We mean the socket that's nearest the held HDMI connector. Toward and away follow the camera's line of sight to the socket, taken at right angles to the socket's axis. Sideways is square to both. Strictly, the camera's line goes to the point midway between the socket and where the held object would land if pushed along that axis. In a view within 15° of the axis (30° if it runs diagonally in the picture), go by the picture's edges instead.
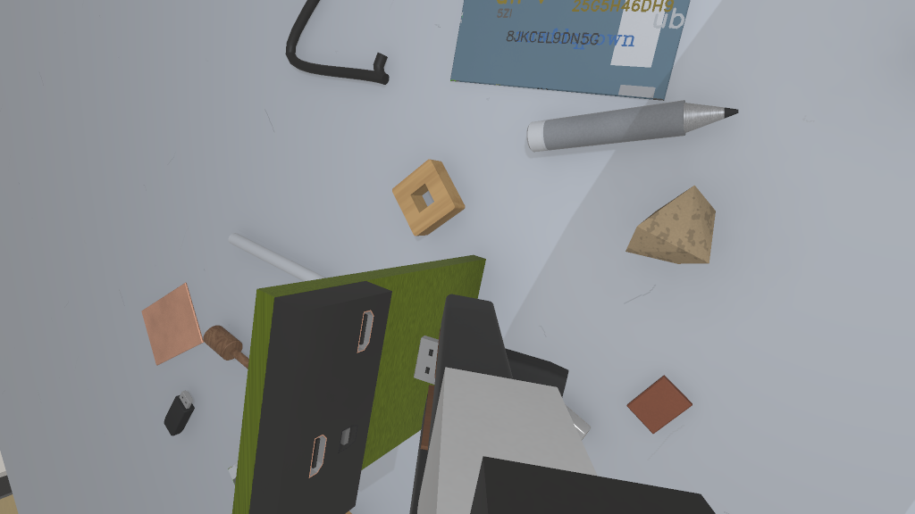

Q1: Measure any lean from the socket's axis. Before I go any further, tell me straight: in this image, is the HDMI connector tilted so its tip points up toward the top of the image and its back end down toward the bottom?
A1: No
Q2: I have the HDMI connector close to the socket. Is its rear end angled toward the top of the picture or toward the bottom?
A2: Top
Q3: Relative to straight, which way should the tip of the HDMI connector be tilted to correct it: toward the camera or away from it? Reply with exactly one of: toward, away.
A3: away
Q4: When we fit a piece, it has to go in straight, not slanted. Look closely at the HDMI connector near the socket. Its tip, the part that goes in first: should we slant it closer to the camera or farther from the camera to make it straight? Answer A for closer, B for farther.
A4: B
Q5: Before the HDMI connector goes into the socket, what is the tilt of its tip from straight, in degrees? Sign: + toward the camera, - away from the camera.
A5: +11.7°
